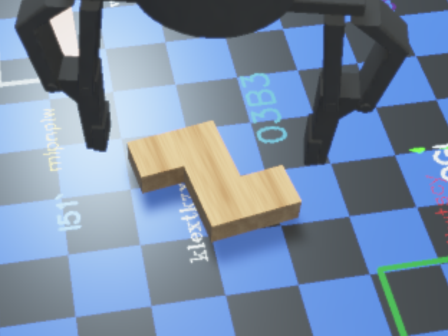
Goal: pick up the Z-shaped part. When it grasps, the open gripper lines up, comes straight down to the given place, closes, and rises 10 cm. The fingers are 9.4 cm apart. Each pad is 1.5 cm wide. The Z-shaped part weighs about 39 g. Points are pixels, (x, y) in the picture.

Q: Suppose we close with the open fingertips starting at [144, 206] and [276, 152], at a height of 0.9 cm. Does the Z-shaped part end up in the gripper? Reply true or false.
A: true
